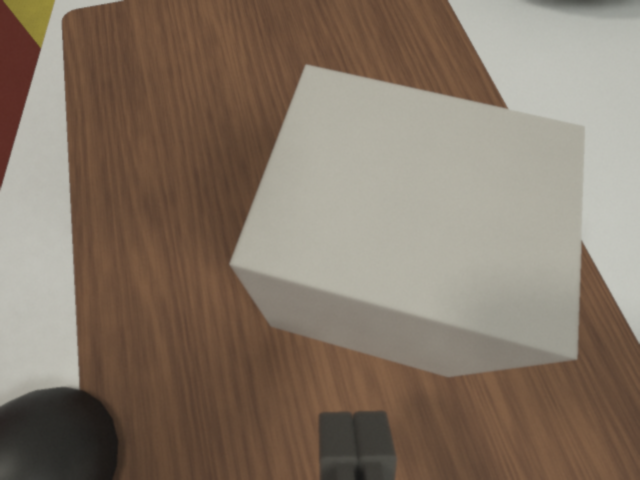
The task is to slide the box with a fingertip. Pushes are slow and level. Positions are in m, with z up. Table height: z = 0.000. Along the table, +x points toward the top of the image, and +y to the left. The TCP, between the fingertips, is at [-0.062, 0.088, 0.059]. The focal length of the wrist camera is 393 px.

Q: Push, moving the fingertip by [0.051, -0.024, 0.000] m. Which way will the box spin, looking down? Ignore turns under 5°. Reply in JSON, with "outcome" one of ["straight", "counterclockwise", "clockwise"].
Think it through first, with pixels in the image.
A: The push goes from [351, 438] to [419, 270].
In the image, it goes mostly up.
The center of mass is at [390, 250]. Projected to the push's height, it's at [396, 238].
The push's line passes right of the center of mass.
Pushing up, right of the center of mass, turns it counterclockwise.
Answer: {"outcome": "counterclockwise"}

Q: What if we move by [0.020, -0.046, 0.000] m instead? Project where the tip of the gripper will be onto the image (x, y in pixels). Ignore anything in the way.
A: [500, 366]
